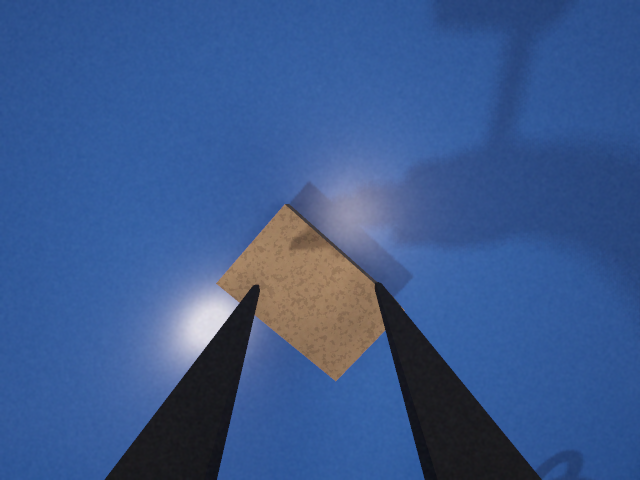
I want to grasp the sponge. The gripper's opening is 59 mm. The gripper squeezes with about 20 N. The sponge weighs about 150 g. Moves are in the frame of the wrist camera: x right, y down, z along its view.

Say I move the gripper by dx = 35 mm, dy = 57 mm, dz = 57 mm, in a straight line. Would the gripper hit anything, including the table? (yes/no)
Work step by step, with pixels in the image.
Path of the gripper's tip: (317, 286) to (365, 350)
Height above the table: 59 mm to 10 mm
After 54 mm, a finger hits the sponge at (304, 333).
Answer: yes

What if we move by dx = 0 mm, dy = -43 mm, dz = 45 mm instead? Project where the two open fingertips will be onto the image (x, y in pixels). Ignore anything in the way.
(274, 212) and (361, 211)

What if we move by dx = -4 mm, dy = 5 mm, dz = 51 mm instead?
(270, 280) and (354, 279)
